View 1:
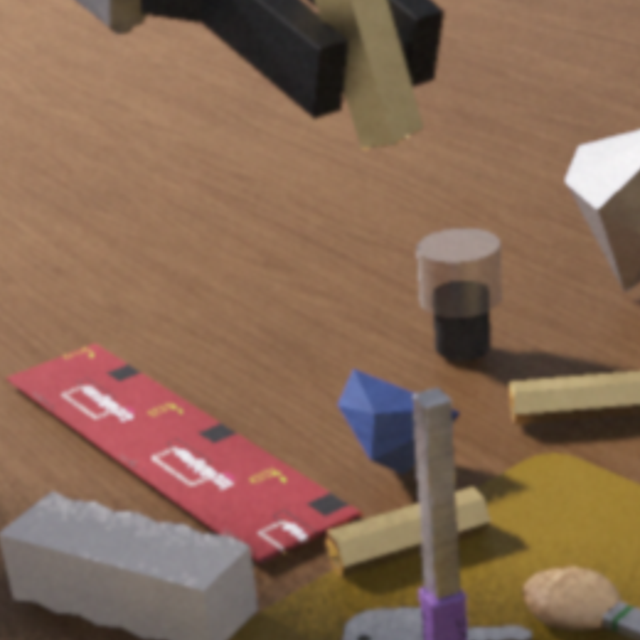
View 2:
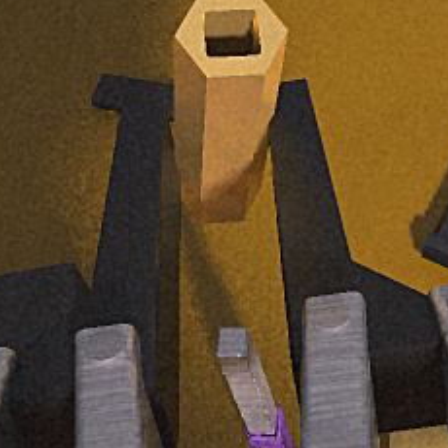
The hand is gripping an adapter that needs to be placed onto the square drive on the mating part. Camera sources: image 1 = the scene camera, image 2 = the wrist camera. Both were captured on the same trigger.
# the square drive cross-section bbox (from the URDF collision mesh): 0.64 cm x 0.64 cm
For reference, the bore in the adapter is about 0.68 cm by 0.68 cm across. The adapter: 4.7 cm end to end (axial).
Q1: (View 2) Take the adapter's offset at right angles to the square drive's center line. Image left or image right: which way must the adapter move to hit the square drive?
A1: Image left
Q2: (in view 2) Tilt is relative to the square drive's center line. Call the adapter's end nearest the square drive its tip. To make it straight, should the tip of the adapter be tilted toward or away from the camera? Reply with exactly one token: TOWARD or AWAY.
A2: TOWARD
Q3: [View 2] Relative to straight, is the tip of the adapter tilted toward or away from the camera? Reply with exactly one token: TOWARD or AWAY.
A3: AWAY
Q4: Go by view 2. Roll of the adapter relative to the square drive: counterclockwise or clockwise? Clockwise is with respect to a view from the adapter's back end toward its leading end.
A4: counterclockwise
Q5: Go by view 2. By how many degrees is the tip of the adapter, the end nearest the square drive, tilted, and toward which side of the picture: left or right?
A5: 8.7° to the left
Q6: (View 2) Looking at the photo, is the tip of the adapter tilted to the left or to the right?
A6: To the left.
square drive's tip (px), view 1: (431, 395)
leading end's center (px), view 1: (391, 133)
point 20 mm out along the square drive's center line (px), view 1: (426, 309)
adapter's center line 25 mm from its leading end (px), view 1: (352, 4)
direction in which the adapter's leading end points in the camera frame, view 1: [0.32, 0.79, 0.52]
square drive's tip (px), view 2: (232, 340)
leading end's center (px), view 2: (218, 188)
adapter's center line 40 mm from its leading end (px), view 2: (229, 61)
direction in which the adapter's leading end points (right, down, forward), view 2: [-0.08, 0.51, 0.86]
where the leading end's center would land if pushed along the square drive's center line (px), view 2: (263, 331)
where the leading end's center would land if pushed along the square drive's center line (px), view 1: (408, 407)
